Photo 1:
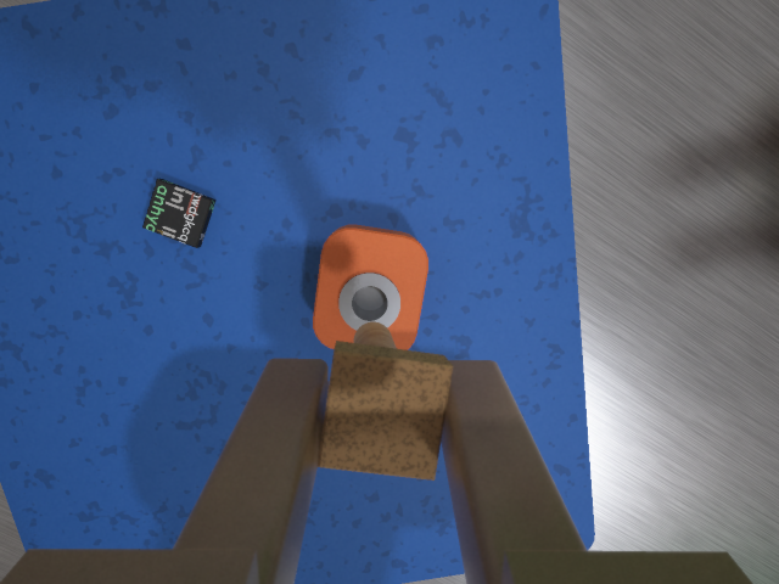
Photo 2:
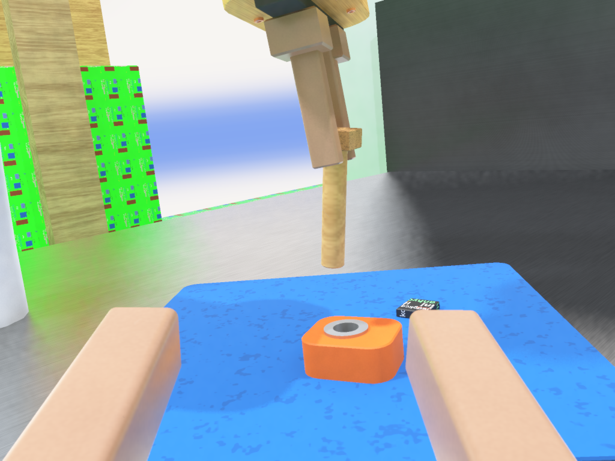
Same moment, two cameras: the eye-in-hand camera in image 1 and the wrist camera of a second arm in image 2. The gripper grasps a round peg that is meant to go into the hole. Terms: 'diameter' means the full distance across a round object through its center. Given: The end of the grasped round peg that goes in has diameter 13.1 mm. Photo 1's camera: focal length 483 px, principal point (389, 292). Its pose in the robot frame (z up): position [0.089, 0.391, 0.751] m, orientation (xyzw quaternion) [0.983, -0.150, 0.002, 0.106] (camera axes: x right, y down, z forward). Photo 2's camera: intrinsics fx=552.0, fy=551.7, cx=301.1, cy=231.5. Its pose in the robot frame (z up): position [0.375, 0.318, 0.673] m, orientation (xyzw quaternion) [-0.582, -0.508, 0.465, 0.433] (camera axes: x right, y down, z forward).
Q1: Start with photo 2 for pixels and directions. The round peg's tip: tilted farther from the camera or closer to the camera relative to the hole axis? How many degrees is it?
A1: 3° farther

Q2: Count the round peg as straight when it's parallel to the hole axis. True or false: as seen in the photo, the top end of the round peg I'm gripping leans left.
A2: False

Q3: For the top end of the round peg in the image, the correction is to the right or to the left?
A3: left
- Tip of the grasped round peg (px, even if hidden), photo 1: (372, 340)
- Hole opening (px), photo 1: (369, 303)
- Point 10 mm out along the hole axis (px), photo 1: (369, 309)
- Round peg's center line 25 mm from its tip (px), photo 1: (375, 356)
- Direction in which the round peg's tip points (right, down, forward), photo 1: [-0.06, -0.09, 0.99]
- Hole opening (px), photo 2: (345, 327)
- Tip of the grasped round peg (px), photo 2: (332, 265)
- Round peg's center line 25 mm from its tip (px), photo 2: (333, 222)
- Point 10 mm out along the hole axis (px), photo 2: (344, 310)
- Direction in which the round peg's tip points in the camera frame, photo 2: [-0.01, 0.97, 0.25]
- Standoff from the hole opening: 37.7 mm
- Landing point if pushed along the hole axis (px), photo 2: (338, 328)
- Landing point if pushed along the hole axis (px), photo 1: (372, 313)

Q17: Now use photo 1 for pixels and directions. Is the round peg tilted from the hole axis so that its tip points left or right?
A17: Left

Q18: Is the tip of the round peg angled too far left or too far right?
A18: Too far left
